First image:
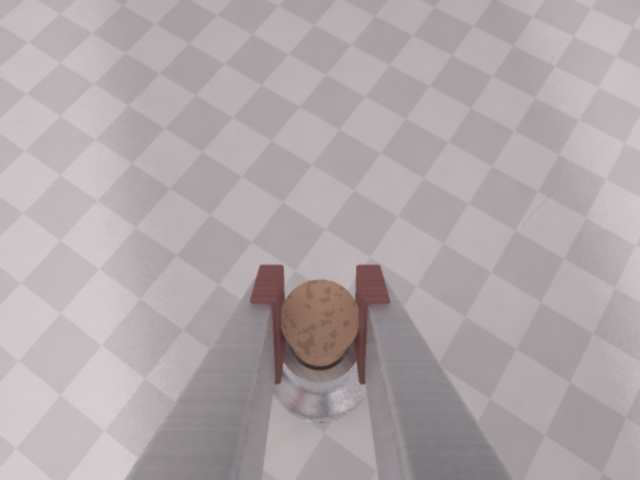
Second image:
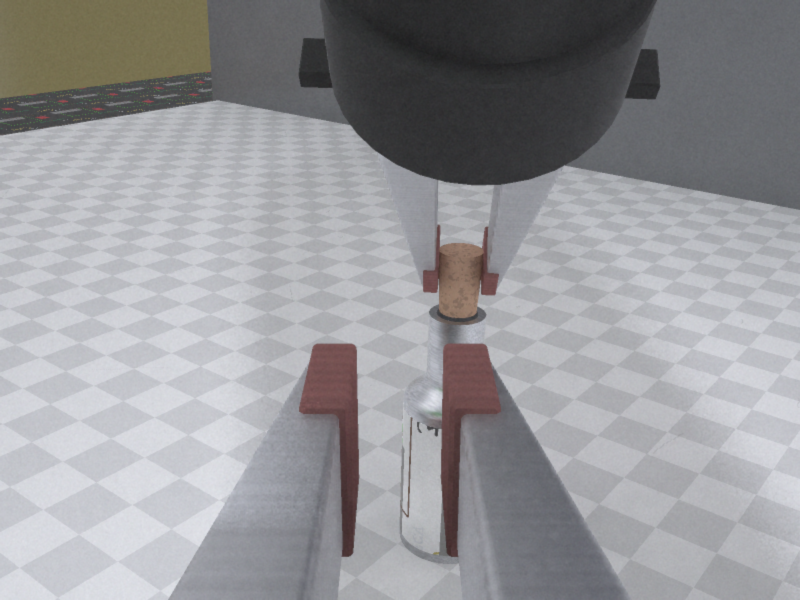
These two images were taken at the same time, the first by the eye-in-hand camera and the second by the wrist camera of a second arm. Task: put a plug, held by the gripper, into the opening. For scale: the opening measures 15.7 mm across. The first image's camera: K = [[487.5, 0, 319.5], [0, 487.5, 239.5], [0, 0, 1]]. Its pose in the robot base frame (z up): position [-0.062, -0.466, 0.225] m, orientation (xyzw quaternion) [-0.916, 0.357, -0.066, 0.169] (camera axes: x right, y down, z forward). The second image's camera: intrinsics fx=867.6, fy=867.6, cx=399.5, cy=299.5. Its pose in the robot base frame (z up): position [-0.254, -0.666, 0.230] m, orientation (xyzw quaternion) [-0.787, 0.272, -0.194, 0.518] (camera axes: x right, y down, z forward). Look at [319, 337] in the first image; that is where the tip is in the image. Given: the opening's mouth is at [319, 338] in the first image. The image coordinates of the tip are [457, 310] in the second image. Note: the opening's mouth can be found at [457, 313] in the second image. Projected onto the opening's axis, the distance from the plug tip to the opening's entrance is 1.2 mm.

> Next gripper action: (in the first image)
It's lined up and straight, so guide it straight in.
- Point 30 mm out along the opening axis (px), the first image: [319, 312]
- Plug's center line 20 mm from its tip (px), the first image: [319, 321]
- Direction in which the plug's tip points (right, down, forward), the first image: [0.00, 0.36, 0.93]
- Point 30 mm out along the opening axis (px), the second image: [461, 237]
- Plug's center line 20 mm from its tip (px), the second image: [460, 260]
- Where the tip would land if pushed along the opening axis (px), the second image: [457, 313]
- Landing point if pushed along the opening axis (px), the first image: [319, 338]
